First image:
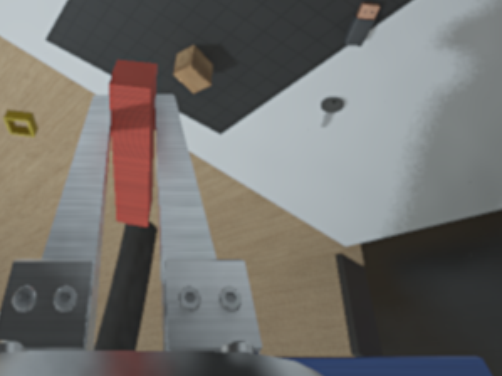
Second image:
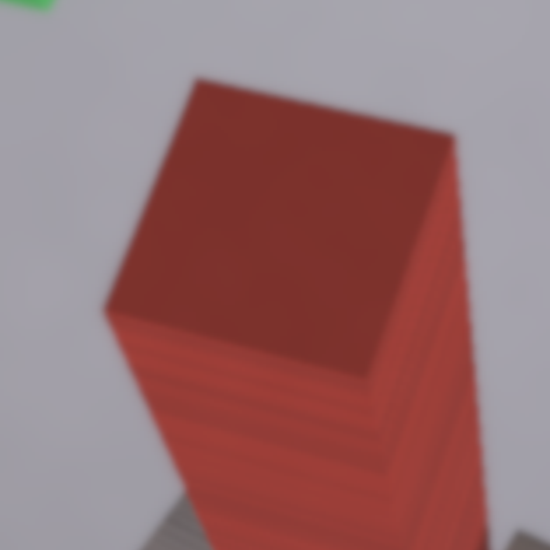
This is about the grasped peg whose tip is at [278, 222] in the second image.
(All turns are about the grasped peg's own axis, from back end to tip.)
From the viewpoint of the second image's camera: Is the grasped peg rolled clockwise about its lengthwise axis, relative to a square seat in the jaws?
No
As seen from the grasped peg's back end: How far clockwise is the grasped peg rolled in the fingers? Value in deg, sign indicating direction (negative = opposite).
+10
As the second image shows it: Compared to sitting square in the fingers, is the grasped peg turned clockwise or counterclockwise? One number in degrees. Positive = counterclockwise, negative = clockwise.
+10
